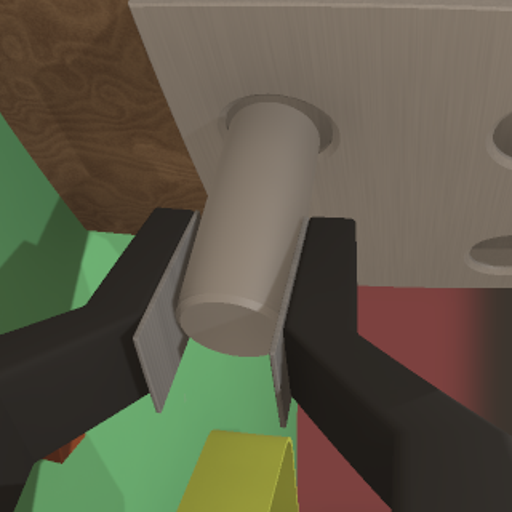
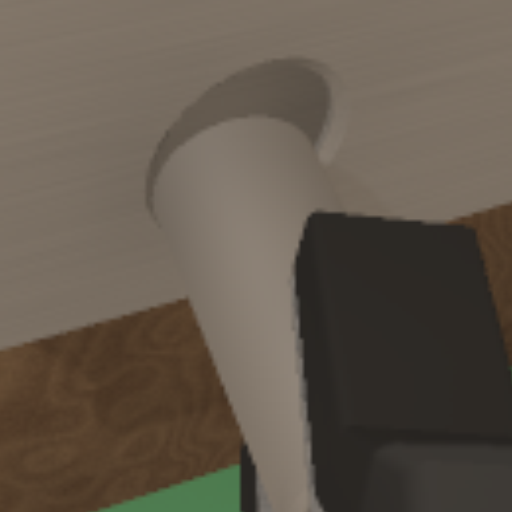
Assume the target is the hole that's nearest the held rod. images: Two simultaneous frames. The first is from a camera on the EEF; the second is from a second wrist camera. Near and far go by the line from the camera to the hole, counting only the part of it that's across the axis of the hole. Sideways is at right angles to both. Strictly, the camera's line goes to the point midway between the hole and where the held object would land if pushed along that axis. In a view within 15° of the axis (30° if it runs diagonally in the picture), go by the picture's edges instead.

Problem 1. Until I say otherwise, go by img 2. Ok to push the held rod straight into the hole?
No. Tilt the held rod's back end 9 deg to the right and 7 deg further from the camera, pivoting on its tip. Shift the held rod 2.8 mm to the right and 2.4 mm further from the camera. Then push it straight in.
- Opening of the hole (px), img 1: (278, 133)
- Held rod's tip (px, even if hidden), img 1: (274, 134)
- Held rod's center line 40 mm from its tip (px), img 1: (232, 329)
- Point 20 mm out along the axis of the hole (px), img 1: (262, 229)
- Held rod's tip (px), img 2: (232, 176)
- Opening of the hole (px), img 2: (249, 152)
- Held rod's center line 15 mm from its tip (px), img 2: (282, 287)
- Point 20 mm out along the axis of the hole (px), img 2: (357, 290)
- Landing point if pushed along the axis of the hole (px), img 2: (218, 157)
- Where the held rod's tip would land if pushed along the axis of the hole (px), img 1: (277, 121)
